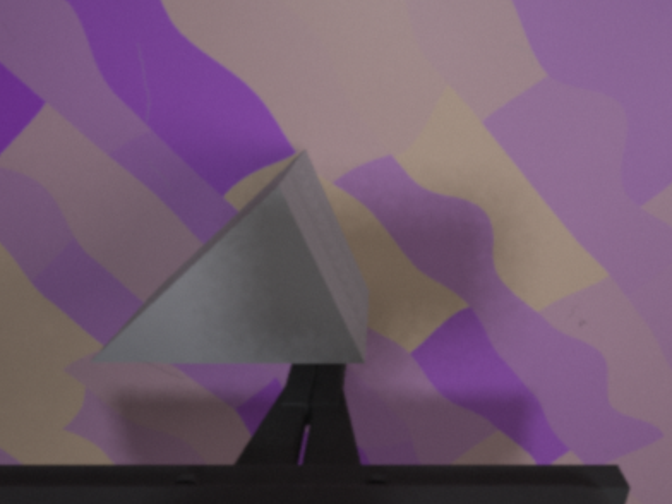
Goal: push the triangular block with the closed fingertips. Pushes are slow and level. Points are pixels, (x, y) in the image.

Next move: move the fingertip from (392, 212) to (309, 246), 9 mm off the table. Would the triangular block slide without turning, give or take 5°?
Yes.
